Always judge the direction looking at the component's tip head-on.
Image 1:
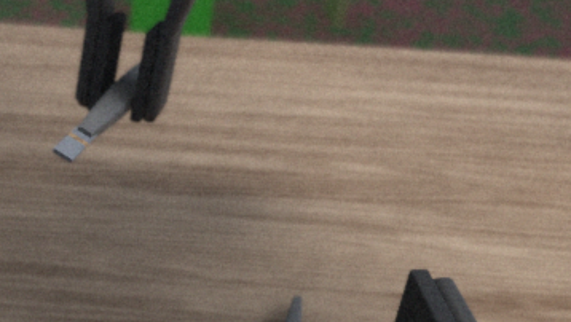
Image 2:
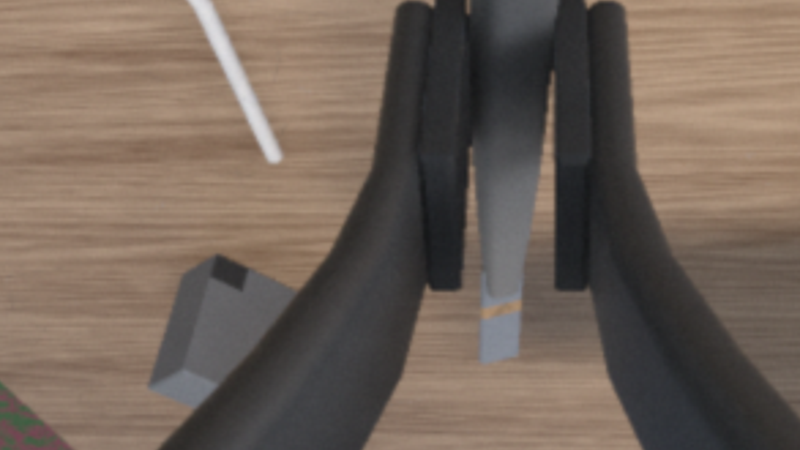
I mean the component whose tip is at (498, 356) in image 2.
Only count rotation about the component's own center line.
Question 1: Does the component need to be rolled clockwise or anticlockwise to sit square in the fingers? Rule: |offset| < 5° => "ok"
anticlockwise
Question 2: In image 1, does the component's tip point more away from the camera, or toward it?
toward
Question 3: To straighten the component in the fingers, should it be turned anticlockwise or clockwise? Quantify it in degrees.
anticlockwise, 18°
